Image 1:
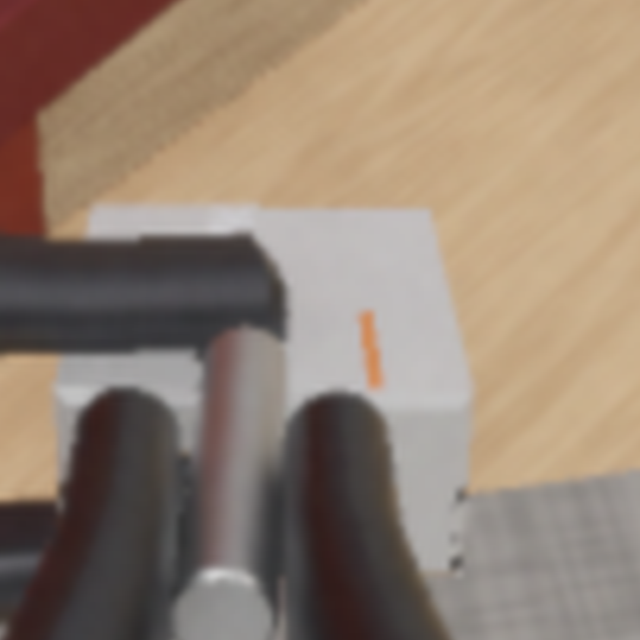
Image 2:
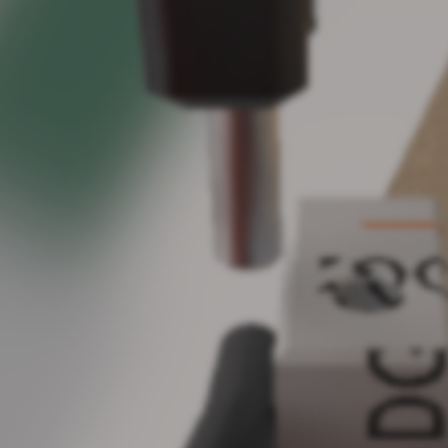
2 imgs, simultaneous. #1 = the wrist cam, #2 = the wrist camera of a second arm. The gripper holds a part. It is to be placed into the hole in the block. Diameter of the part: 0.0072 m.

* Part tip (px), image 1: [246, 366]
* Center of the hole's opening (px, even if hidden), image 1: [196, 492]
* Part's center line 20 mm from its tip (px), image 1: [236, 473]
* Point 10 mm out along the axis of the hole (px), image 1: [193, 546]
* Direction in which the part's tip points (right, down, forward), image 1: [0.03, -0.49, 0.87]
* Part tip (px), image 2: [249, 255]
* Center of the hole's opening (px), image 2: [369, 291]
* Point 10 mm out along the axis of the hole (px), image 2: [369, 204]
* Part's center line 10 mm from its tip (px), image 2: [245, 170]
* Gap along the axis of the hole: 2.0 mm
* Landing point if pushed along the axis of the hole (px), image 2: [250, 272]
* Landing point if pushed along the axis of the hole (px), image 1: [246, 356]
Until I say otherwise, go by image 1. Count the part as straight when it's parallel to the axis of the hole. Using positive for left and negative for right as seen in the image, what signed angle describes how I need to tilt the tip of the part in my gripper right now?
2.0°
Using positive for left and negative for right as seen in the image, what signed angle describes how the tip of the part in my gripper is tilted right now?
-2.0°
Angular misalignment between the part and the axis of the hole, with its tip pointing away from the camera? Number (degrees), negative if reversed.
-0.9
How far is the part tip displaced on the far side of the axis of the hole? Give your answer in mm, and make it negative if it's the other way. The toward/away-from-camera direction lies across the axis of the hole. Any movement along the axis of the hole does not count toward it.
-12.8
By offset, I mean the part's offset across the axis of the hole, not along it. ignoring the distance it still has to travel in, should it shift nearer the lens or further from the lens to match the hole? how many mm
further from the lens, 12.8 mm
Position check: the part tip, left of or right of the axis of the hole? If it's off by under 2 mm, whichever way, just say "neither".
Right
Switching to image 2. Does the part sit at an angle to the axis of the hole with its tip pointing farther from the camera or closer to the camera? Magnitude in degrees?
2.1 degrees farther
